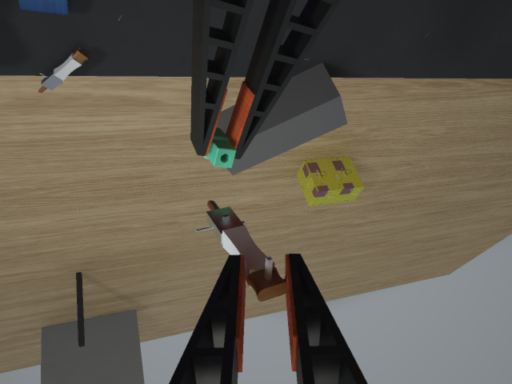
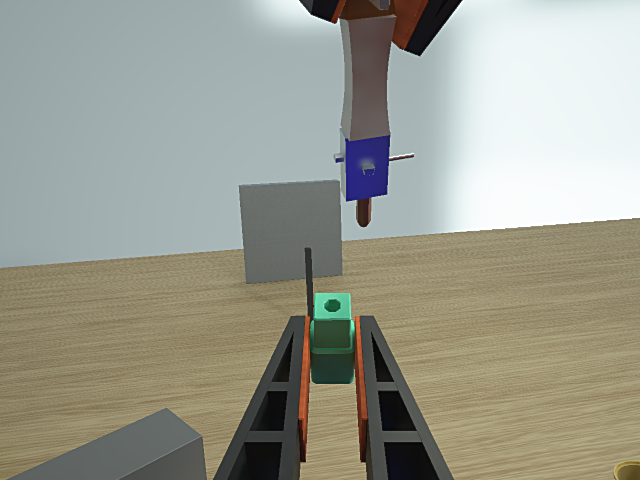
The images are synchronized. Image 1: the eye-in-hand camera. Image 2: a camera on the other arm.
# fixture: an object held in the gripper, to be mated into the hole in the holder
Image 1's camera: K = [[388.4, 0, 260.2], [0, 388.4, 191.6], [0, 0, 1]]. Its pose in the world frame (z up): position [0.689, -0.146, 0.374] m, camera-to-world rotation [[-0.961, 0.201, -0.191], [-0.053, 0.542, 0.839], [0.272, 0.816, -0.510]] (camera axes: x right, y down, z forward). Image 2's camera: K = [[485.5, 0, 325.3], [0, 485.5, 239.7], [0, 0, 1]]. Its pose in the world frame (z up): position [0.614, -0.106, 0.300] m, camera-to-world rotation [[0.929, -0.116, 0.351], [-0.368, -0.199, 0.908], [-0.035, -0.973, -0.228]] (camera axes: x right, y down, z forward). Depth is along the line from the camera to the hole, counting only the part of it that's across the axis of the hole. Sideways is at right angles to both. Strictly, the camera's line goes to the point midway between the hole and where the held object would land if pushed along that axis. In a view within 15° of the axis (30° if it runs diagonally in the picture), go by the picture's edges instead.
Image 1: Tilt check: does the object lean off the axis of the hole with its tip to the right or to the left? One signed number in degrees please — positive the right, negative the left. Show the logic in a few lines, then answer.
Tip at (209, 202)
50 mm back along its center line: (250, 260)
If it were straight, that would be at (246, 263)
The difference has a component of 5.5 px to the right
At about 2.46 px/mm, that's 5.5 / 2.46 = 2.2 mm
Its back end leans asin(2.2 / 50) = 3° that way, so its tip points to the left
So: -3

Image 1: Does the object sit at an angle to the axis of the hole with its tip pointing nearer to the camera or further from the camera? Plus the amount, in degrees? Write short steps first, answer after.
If it were straight, the object would be seen about 36° from end-on
It's seen about 35° from end-on
Its back end leans 36 - 35 = 1° nearer to the camera, so its tip points further from the camera
So: 1° further

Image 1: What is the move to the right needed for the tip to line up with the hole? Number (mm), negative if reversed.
+19.6

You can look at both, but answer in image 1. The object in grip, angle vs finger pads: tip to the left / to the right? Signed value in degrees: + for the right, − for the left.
-26

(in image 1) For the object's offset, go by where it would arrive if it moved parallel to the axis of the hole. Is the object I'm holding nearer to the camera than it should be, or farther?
It's farther than it should be.

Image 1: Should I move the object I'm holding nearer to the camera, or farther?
I should move it nearer.
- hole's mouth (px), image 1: (225, 158)
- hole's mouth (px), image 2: (332, 305)
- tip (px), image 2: (363, 224)
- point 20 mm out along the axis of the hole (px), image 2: (331, 253)
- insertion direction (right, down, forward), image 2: [0.01, 0.78, 0.63]
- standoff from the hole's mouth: 15.6 mm
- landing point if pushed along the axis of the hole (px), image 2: (361, 263)
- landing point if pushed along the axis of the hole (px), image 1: (201, 187)
